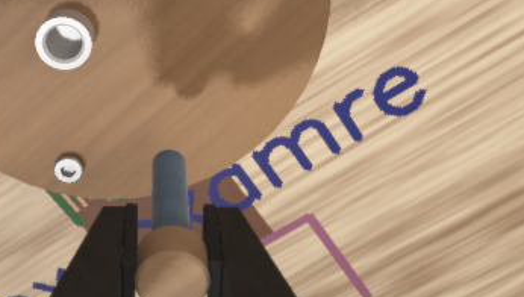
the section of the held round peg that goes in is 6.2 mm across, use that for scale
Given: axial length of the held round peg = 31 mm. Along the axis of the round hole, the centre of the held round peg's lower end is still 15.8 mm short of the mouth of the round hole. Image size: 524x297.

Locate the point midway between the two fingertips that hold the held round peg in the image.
(170, 222)
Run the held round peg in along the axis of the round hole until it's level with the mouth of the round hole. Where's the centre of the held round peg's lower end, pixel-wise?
(167, 123)
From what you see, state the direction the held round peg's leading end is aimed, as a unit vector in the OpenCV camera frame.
[-0.02, -0.34, 0.94]
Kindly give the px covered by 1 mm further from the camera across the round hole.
4.7
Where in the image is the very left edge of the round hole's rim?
(45, 41)
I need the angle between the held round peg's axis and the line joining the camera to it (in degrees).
31.4°
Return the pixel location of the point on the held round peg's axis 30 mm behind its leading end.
(172, 279)
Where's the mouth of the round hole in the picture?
(63, 43)
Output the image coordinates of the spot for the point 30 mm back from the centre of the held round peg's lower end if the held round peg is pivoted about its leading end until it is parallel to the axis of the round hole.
(172, 279)
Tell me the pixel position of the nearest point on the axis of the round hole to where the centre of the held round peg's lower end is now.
(50, 75)
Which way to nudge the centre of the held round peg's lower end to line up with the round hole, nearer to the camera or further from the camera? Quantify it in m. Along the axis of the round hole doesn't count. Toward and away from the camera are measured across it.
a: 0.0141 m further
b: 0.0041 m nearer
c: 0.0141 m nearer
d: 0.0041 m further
c
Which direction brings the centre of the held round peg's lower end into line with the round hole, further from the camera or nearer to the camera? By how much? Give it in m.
Nearer, 0.0141 m
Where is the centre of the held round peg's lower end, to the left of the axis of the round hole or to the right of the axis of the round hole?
Right
